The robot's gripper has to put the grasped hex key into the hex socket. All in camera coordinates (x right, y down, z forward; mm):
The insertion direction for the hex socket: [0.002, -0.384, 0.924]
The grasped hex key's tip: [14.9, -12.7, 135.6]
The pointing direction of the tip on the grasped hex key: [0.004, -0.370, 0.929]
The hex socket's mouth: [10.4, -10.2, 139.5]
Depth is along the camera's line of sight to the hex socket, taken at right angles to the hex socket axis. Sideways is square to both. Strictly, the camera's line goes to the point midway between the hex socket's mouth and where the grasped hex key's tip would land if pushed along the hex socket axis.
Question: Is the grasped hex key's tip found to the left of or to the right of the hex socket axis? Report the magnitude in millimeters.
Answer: 5.4 mm right

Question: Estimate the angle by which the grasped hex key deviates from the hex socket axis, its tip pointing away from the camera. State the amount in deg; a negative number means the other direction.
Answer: 1

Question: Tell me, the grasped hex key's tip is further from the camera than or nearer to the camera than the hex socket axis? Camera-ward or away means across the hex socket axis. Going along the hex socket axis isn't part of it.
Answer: Nearer
